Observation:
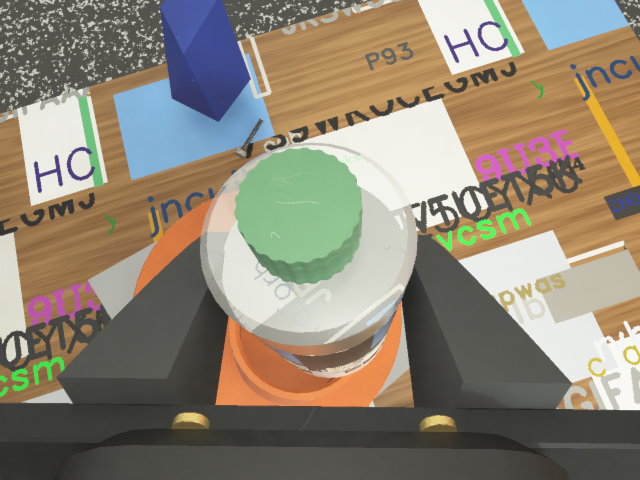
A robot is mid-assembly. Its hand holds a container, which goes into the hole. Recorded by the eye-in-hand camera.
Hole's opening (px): (300, 325)
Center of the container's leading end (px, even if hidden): (330, 318)
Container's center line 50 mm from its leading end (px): (319, 279)
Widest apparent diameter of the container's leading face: 104 px
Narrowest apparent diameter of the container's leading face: 102 px
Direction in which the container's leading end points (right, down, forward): [0.08, 0.37, 0.93]
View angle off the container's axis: 12°
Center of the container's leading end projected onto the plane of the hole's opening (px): (325, 324)
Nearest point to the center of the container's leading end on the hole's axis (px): (304, 318)
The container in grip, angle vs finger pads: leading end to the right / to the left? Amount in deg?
Right, 5°
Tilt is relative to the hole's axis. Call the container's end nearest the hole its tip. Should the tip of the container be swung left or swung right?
It should be swung left.
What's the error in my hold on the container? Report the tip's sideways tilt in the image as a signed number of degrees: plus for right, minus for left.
13°
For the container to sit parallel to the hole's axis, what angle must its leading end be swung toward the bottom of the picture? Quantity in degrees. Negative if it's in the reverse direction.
2
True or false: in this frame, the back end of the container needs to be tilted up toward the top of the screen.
True
